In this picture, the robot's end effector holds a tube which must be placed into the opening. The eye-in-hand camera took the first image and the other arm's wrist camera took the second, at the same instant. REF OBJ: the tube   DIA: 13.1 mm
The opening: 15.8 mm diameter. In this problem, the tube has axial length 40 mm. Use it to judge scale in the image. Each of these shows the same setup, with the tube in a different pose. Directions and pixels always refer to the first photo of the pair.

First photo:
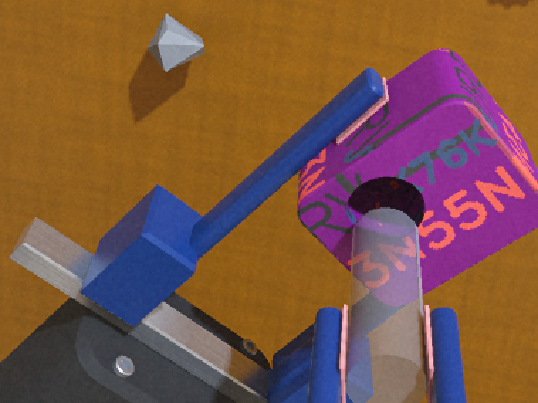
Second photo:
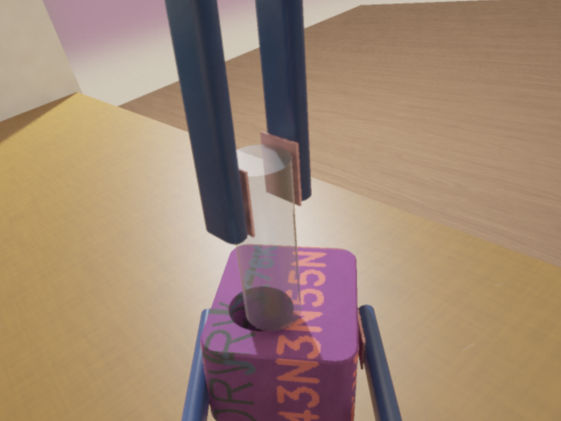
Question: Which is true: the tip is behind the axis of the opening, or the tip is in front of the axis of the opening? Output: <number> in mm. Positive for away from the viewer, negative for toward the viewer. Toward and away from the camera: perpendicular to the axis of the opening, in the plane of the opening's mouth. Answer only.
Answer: 4

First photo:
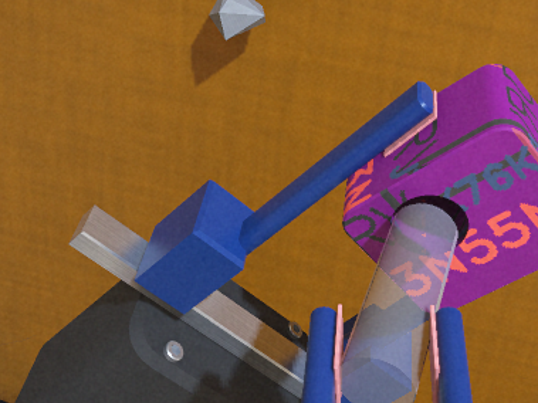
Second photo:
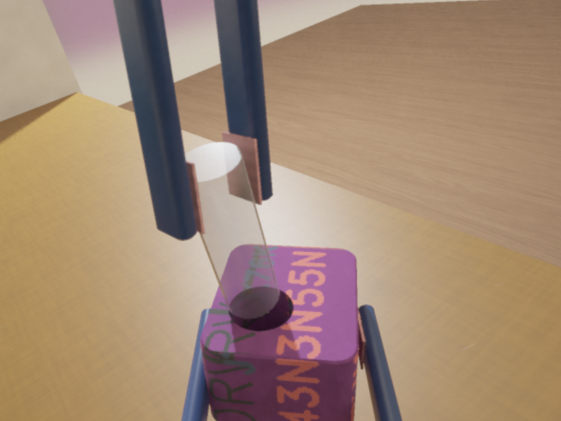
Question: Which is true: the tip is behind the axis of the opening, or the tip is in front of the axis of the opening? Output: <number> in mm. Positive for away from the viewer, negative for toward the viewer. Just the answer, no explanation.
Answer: -2

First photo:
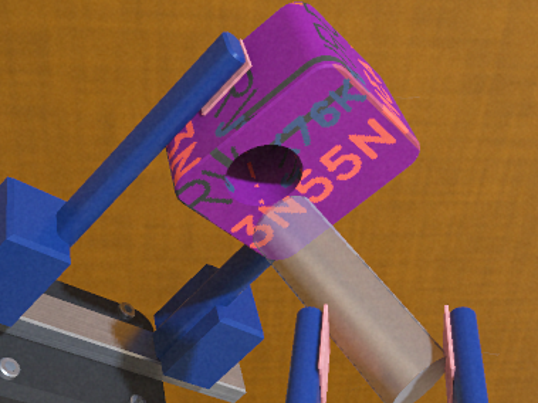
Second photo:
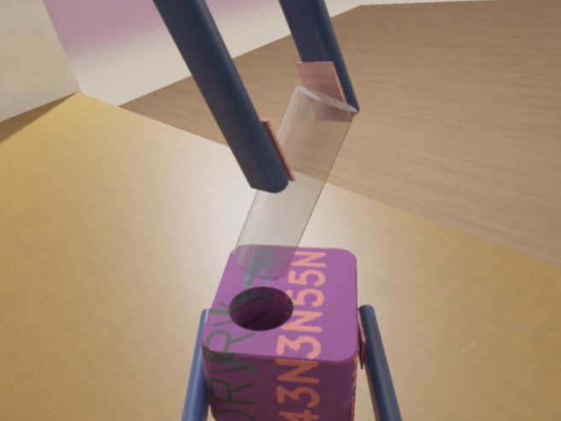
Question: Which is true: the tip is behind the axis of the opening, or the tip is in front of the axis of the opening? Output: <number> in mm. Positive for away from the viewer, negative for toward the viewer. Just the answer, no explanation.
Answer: 0
